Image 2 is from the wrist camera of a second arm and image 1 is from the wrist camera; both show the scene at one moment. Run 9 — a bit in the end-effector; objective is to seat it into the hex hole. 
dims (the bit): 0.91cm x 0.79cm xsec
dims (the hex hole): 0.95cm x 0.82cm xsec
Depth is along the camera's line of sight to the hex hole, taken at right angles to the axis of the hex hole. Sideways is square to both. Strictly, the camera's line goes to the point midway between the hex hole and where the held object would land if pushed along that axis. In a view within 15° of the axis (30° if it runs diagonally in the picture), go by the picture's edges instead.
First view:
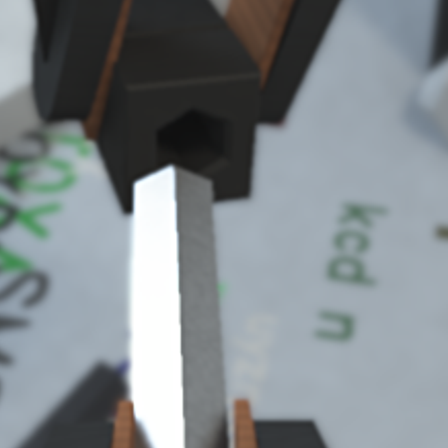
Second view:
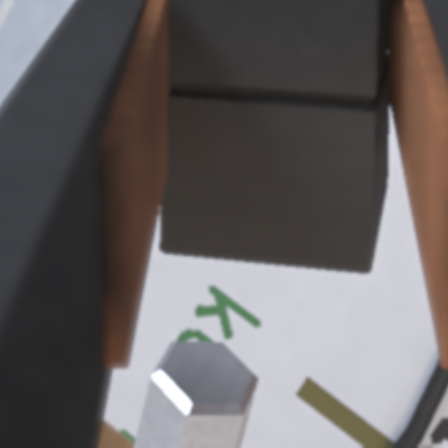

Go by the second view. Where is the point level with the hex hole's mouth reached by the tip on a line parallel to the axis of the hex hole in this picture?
[211, 223]
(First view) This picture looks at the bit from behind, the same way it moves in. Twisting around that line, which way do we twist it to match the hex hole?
Clockwise.
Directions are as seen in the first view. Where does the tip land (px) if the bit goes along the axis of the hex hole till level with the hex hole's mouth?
[146, 138]
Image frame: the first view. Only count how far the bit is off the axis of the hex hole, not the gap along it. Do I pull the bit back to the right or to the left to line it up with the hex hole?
right
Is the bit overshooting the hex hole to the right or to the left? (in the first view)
left
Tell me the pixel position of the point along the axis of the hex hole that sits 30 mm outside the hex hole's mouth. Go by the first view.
[280, 311]
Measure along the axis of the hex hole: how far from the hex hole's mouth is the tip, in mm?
11.7 mm
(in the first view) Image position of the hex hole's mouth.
[192, 147]
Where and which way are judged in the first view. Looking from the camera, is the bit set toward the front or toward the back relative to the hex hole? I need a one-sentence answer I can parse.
It is set toward the front.
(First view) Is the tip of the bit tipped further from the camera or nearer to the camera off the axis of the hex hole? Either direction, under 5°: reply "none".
none
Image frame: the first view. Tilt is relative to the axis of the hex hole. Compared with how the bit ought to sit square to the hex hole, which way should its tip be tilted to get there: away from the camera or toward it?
Away from the camera
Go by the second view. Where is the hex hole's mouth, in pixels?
[282, 219]
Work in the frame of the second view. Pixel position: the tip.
[207, 371]
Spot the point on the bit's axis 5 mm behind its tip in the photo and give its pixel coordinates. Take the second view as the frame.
[193, 426]
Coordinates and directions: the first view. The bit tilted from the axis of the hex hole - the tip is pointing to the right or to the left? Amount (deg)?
15.7° right
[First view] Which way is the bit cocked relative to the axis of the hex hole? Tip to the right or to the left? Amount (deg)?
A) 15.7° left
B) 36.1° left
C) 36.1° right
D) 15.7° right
D
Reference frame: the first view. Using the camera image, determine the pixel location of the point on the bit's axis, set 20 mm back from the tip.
[178, 341]
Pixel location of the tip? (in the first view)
[173, 195]
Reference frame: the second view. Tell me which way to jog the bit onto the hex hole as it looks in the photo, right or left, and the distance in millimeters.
Right, 5.8 millimeters
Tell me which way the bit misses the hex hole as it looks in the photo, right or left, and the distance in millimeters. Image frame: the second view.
Left, 5.8 millimeters
